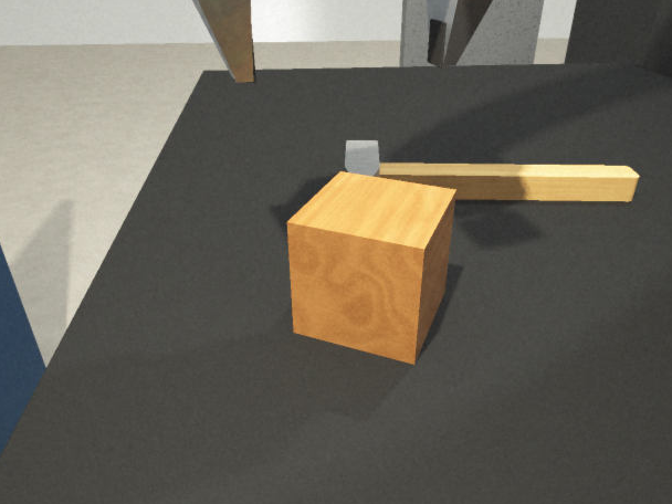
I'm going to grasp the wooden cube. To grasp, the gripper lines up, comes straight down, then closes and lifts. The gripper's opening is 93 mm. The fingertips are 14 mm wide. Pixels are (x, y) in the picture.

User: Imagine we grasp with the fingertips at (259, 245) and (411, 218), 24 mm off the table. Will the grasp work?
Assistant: No
